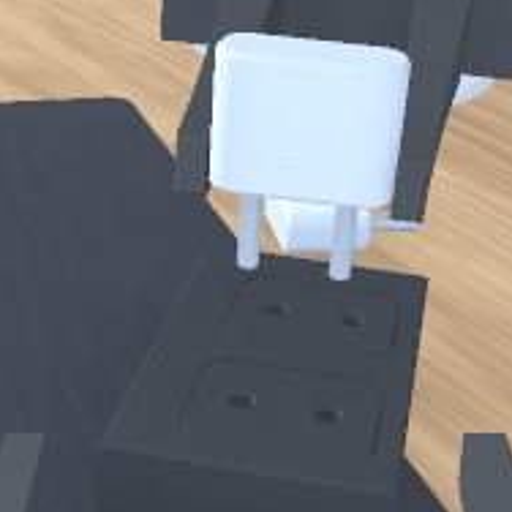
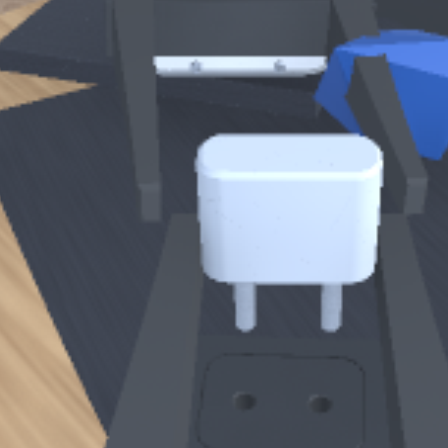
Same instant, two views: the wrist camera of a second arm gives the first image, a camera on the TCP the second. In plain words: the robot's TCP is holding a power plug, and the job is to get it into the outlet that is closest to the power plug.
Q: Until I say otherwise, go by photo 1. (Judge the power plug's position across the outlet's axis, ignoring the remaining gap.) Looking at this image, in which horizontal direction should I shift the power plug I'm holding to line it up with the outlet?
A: To the right.
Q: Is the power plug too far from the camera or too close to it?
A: Too far from the camera, by 4.1 mm.
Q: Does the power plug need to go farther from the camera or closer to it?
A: Closer to the camera, by 4.1 mm.
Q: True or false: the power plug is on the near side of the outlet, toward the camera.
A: False
